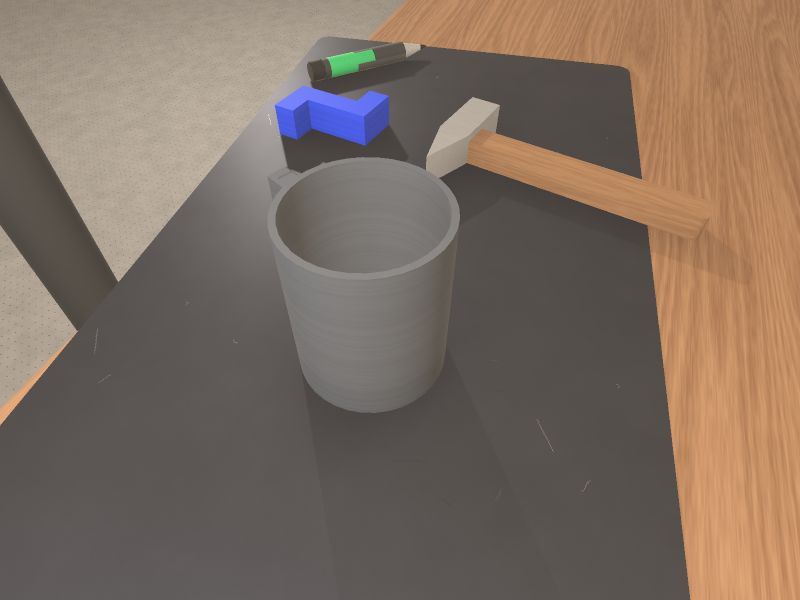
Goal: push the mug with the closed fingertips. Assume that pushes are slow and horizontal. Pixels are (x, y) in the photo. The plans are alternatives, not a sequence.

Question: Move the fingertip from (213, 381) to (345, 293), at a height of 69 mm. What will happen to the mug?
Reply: It slides, and turns counterclockwise by about 30° (seen from above).

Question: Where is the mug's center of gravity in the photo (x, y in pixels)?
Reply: (361, 292)

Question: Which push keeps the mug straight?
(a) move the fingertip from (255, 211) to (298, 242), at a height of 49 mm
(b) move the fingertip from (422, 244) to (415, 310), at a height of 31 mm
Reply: (a)
